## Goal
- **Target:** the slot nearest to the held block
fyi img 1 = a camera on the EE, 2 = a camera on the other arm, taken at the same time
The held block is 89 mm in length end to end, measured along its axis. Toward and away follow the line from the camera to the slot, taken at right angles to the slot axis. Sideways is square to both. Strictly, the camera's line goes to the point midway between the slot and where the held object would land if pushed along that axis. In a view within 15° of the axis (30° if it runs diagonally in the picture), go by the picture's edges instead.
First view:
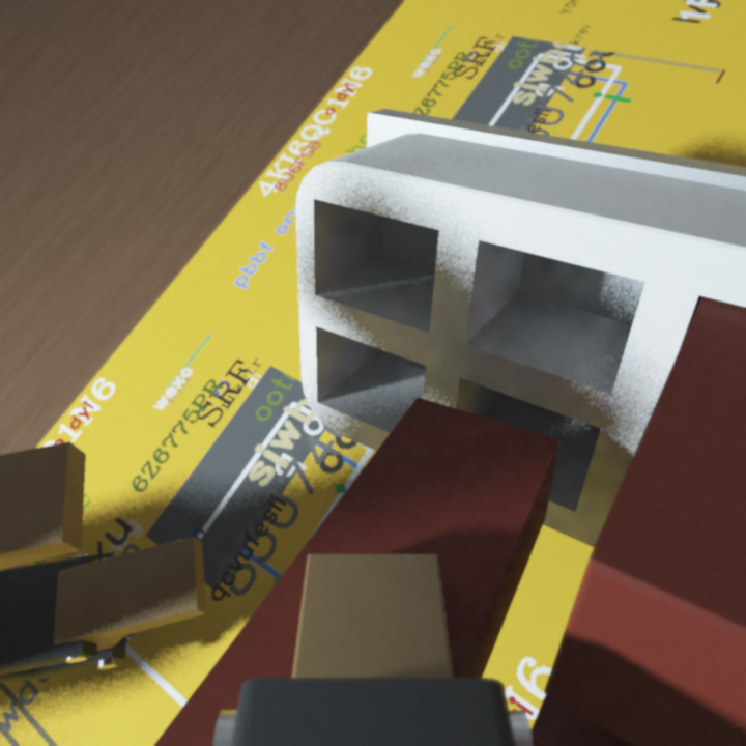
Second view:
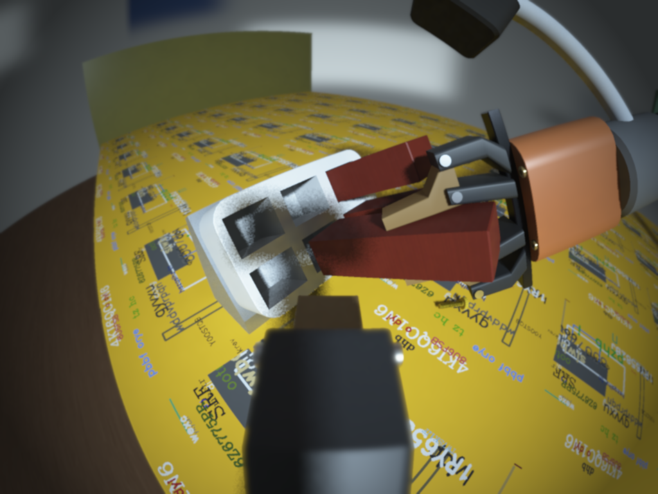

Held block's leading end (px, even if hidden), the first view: [482, 456]
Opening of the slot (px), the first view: [517, 444]
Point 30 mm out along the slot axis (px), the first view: [453, 538]
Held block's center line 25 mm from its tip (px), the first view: [431, 548]
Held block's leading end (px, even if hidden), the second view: [330, 246]
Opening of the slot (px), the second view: [326, 245]
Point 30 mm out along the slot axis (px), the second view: [363, 241]
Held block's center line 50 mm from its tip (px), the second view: [410, 242]
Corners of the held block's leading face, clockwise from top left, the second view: [308, 242], [337, 220], [349, 249], [322, 273]
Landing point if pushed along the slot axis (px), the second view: [321, 246]
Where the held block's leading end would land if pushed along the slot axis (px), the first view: [499, 433]
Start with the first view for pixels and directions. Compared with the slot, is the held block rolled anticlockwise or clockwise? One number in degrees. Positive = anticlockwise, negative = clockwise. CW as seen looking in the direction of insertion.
2
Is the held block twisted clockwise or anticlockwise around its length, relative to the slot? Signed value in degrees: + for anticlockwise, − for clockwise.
2
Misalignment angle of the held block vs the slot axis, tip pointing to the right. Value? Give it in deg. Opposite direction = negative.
-5
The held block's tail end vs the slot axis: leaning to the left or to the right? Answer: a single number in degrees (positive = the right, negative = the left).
5
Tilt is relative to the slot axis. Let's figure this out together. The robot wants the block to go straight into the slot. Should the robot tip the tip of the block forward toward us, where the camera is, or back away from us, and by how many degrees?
Back away from us, 2 degrees.
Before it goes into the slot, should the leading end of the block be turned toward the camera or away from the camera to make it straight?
away
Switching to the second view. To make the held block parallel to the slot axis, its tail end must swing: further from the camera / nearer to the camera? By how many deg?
Nearer, 5 deg
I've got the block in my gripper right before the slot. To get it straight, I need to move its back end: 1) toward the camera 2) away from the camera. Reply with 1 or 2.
1
